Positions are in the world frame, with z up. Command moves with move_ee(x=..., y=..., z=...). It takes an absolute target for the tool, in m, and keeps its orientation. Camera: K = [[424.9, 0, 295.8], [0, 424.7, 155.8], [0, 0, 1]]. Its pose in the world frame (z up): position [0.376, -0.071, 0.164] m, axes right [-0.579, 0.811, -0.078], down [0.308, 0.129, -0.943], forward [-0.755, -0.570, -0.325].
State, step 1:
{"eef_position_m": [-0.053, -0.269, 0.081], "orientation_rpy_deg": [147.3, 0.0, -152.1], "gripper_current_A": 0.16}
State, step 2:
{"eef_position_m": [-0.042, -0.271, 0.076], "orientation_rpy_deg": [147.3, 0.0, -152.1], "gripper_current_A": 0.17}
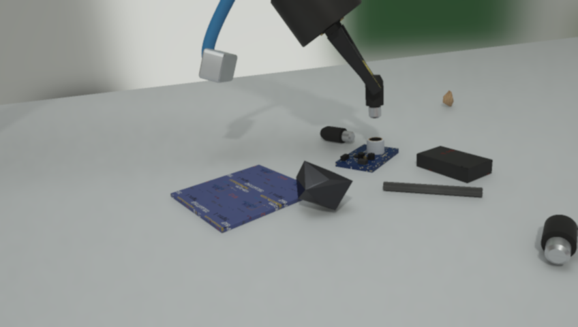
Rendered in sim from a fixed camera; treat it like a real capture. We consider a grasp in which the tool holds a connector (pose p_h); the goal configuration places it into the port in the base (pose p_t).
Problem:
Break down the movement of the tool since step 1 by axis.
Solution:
[0.011, -0.002, -0.005]
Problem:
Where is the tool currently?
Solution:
[-0.042, -0.271, 0.076]
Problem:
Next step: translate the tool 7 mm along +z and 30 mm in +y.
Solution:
move_ee(x=-0.042, y=-0.241, z=0.083)
